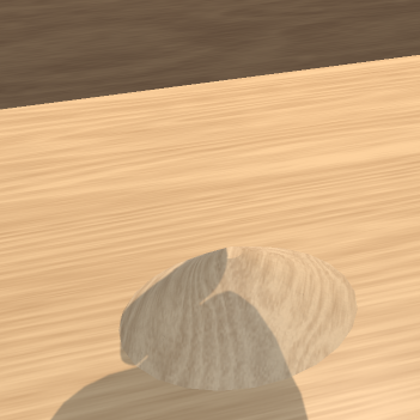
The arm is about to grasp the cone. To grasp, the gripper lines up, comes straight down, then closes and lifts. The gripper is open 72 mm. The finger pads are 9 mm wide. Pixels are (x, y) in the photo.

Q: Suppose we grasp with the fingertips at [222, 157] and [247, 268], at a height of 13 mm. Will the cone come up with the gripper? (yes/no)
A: no
